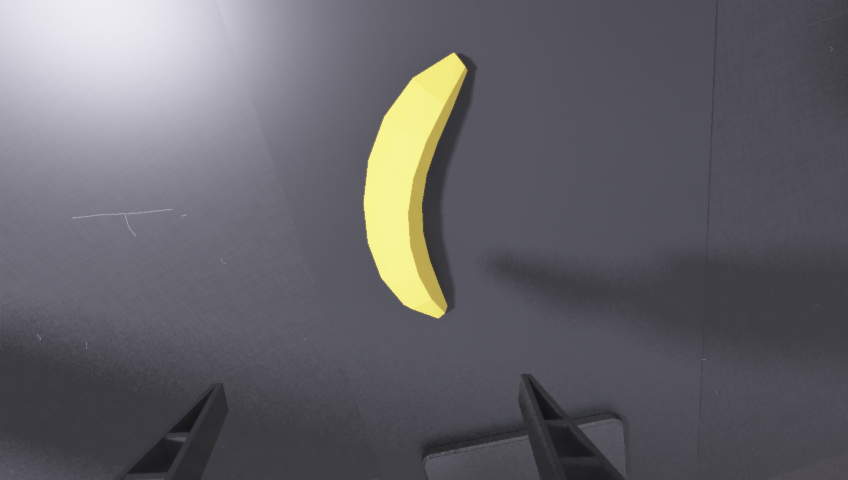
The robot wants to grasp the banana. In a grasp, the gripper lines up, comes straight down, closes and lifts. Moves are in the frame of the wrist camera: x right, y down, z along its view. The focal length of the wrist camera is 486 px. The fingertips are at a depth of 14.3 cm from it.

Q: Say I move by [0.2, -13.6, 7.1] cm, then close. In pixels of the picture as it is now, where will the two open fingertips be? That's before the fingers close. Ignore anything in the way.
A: [296, 33] and [491, 33]

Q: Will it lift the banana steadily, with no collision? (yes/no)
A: no

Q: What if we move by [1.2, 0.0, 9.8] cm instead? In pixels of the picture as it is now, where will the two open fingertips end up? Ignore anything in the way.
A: [331, 332] and [504, 327]

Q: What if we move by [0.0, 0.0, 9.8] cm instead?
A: [306, 332] and [480, 328]

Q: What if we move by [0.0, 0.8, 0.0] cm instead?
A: [224, 423] and [518, 413]

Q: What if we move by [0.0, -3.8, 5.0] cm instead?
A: [277, 259] and [494, 254]

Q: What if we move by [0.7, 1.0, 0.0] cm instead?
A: [249, 431] and [542, 421]

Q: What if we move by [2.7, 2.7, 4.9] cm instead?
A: [346, 425] and [564, 418]

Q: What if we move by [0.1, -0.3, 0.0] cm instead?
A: [229, 385] and [523, 376]
